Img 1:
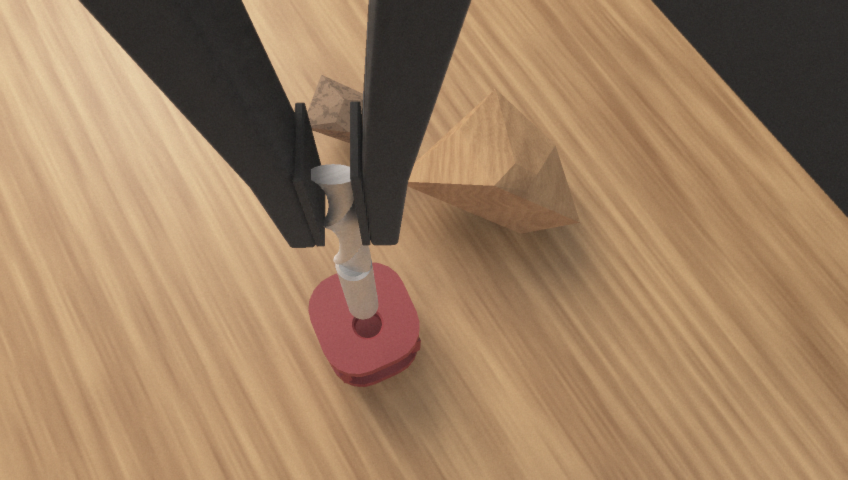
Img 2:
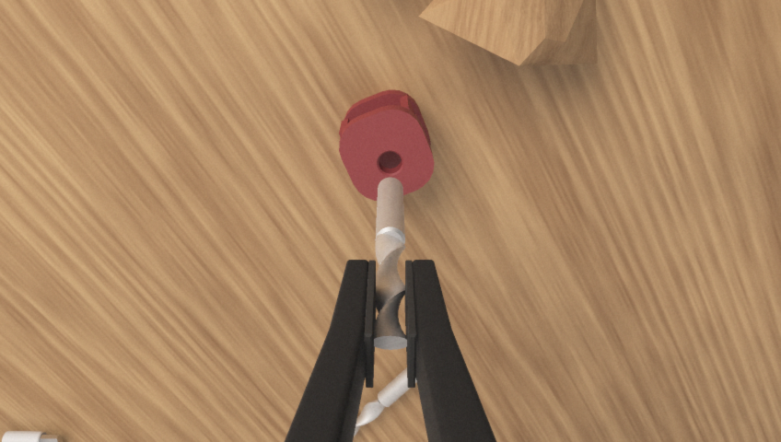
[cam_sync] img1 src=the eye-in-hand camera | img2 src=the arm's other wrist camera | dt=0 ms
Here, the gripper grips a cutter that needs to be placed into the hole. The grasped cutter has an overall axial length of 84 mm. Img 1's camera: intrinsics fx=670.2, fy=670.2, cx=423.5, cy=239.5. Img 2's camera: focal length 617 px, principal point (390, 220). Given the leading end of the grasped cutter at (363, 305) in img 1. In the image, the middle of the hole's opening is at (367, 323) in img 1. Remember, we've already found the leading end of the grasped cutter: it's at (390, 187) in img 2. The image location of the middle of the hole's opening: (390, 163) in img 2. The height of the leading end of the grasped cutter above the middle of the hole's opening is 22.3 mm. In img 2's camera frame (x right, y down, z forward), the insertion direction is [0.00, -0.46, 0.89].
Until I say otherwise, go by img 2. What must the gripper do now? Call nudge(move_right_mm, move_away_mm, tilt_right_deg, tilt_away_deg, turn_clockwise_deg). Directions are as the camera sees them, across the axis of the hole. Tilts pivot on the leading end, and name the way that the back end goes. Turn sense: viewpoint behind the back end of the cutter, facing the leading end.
nudge(0.0, -0.1, 0, 0, 0)
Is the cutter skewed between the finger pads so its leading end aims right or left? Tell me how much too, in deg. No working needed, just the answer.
0°
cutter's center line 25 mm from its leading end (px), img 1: (357, 278)
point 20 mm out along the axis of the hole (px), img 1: (364, 307)
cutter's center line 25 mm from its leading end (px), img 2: (390, 221)
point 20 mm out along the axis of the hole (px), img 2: (390, 185)
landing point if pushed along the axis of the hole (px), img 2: (390, 163)
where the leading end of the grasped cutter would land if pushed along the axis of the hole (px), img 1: (367, 324)
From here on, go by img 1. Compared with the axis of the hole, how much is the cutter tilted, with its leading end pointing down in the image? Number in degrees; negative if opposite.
0
